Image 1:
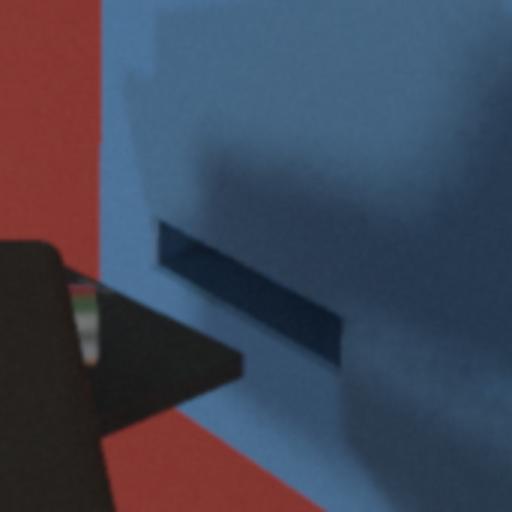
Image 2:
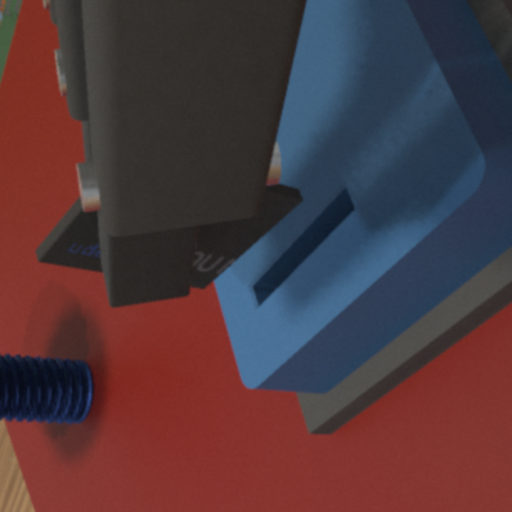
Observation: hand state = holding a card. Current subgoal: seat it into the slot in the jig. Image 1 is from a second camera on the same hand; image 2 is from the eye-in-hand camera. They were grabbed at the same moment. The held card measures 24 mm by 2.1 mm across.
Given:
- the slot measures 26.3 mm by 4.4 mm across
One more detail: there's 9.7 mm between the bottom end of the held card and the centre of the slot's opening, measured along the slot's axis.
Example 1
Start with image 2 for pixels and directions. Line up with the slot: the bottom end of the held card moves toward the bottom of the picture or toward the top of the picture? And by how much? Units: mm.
0 mm
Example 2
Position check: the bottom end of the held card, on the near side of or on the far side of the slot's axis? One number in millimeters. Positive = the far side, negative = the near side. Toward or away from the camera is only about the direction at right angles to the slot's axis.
0
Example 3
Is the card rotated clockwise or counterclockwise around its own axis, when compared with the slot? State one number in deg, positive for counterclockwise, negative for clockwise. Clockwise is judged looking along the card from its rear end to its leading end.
-1
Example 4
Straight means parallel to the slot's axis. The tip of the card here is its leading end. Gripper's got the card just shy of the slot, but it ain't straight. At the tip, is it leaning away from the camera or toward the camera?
Away
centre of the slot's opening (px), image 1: [238, 289]
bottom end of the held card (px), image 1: [145, 314]
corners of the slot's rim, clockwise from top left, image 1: [153, 219], [338, 319], [336, 370], [153, 264]
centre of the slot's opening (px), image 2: [297, 250]
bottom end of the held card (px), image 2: [249, 242]
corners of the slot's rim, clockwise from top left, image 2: [343, 186], [352, 208], [256, 306], [250, 285]
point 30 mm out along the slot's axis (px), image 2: [134, 222]
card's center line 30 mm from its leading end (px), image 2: [90, 207]
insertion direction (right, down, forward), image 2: [0.88, 0.06, 0.47]
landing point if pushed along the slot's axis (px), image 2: [298, 250]
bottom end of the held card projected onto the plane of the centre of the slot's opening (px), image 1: [240, 293]
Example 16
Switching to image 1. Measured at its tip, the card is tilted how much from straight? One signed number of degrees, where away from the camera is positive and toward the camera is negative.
+5°
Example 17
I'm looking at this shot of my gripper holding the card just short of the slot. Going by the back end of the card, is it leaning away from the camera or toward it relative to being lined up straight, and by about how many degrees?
Toward the camera, 5°
